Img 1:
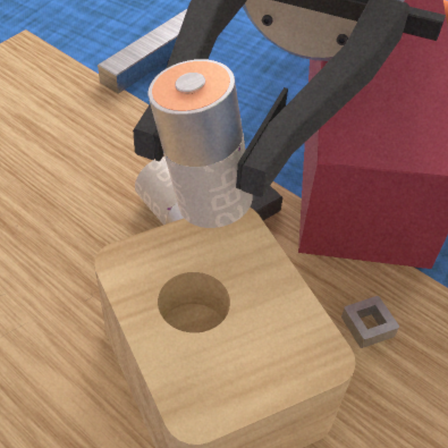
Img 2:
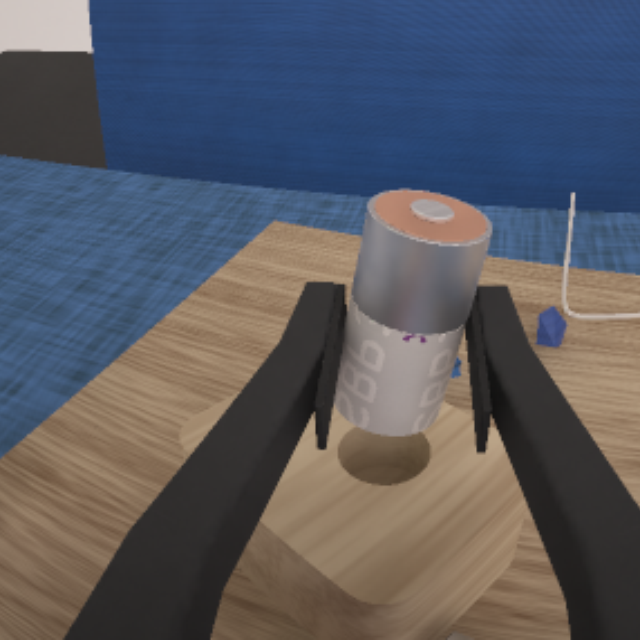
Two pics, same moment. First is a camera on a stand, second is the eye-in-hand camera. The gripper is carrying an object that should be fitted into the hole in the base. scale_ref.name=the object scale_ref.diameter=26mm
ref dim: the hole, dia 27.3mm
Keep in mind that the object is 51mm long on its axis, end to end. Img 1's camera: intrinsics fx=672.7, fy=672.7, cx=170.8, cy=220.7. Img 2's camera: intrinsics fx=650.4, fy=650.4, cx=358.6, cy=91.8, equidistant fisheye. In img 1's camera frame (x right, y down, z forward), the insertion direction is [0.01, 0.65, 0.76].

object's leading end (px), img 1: [215, 200]
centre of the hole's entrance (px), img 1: [193, 301]
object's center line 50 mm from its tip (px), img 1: [190, 84]
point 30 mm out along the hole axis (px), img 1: [194, 252]
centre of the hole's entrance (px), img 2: [384, 451]
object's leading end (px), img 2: [385, 400]
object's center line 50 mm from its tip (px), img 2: [431, 213]
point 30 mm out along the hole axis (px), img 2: [385, 376]
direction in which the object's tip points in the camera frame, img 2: [-0.17, 0.96, 0.23]
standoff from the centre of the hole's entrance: 38 mm
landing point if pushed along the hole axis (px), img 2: [383, 497]
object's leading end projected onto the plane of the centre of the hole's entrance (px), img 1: [211, 265]
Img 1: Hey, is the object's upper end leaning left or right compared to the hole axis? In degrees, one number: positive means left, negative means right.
10
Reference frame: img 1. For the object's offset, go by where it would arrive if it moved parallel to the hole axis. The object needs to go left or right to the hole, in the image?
Left
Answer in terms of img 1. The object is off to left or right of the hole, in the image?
Right
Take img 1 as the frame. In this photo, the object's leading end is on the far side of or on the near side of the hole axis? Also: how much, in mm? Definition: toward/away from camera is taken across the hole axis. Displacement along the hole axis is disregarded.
far side, 17 mm
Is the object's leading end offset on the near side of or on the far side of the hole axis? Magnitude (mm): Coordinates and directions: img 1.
far side, 17 mm
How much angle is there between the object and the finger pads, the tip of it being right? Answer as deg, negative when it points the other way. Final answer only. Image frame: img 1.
10
